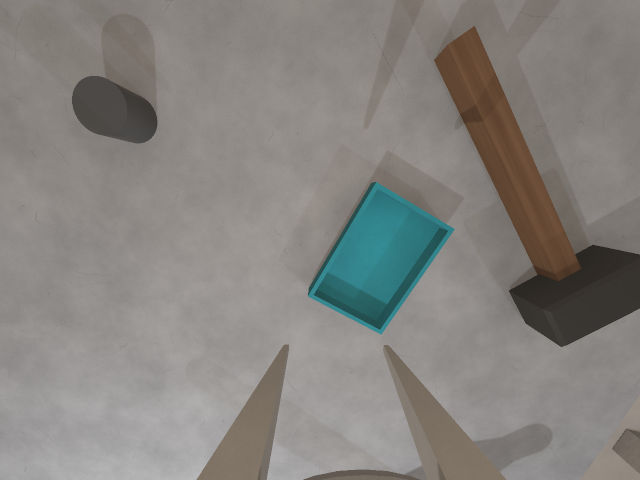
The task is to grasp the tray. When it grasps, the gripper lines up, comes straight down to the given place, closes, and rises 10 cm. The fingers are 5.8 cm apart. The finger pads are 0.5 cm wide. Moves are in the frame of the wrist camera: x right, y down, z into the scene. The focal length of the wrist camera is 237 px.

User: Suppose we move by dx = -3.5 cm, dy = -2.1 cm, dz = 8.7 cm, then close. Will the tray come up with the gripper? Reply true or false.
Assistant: true

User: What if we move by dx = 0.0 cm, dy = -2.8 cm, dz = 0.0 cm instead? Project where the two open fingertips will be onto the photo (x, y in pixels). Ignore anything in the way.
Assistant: [288, 301] and [383, 301]

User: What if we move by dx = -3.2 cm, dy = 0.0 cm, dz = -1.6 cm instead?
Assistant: [227, 360] and [333, 360]

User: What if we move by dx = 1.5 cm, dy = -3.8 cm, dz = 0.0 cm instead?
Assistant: [312, 285] and [407, 285]

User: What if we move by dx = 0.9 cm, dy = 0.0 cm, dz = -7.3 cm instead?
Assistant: [286, 455] and [476, 456]

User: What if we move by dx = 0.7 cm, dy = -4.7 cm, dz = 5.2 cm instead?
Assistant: [305, 263] and [375, 263]

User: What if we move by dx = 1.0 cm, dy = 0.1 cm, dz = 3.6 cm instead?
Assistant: [308, 327] and [384, 328]

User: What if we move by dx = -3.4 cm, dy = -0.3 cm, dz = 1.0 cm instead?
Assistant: [239, 335] and [327, 336]

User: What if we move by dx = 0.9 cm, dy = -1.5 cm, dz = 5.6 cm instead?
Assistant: [308, 300] and [376, 300]
